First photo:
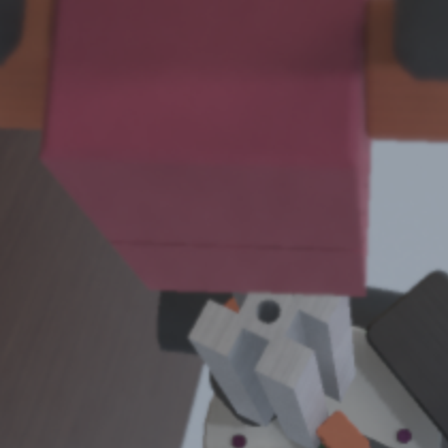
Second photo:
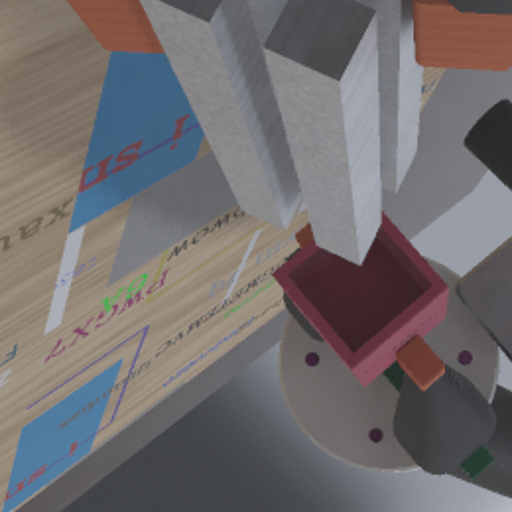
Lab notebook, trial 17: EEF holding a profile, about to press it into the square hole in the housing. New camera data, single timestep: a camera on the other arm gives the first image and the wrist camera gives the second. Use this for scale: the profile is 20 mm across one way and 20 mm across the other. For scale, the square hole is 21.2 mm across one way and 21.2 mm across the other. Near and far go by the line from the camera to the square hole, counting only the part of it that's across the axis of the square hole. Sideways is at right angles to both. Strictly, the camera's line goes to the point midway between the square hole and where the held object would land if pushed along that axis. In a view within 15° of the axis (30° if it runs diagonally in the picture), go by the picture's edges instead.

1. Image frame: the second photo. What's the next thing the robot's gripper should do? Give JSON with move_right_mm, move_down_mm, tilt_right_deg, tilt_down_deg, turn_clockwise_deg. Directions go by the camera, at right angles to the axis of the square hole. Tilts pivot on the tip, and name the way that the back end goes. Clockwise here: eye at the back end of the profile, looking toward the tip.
{"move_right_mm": 1.3, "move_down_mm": 5.3, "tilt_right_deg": -2, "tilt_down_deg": 2, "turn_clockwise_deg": 24}
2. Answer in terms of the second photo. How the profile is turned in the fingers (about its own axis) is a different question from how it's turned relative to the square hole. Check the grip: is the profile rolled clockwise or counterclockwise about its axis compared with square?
clockwise
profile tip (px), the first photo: (268, 311)
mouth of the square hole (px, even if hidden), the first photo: (263, 190)
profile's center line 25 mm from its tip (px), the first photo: (280, 345)
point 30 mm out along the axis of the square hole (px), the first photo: (284, 254)
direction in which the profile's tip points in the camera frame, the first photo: [0.00, -0.24, -0.97]
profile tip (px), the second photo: (330, 181)
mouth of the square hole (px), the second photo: (359, 280)
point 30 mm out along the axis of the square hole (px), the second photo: (350, 251)
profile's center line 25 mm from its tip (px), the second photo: (320, 125)
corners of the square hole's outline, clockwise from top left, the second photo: (287, 274), (366, 209), (433, 285), (353, 353)
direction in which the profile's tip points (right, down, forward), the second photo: [-0.02, 0.25, 0.97]
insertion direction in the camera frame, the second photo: [0.01, 0.21, 0.98]
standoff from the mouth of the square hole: 58.2 mm
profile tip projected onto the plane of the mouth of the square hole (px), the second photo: (353, 254)
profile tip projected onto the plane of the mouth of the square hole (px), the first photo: (222, 208)
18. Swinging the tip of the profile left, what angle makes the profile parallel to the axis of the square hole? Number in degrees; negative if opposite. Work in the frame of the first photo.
+1
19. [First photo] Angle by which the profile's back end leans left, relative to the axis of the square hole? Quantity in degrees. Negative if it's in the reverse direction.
+1
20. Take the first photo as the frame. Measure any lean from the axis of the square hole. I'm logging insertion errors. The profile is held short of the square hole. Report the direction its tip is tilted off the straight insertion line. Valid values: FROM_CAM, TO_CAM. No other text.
FROM_CAM
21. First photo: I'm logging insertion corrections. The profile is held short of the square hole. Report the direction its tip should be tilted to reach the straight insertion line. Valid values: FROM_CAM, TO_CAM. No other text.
TO_CAM
